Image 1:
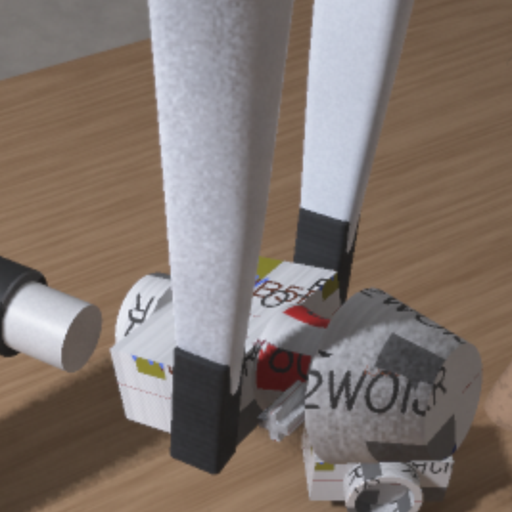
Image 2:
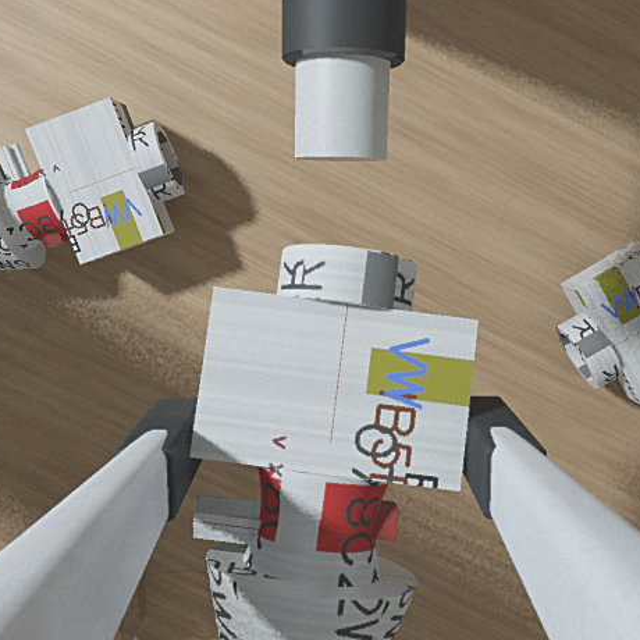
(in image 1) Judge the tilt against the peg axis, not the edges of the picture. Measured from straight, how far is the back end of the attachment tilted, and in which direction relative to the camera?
14°, toward the camera

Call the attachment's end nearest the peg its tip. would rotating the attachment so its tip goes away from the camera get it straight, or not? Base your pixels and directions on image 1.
no

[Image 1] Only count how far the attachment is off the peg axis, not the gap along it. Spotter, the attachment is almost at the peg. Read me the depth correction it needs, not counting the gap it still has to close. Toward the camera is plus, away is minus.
-6.7 mm

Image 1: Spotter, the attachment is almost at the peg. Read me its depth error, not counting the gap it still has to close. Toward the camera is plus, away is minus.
+6.7 mm

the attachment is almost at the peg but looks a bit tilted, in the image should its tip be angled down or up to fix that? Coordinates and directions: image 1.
its tip should be angled up.

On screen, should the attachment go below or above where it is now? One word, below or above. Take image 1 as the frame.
below

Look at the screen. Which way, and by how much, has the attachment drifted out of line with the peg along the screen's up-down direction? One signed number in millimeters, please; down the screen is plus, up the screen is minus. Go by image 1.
-9.6 mm

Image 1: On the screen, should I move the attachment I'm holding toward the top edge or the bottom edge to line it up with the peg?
bottom
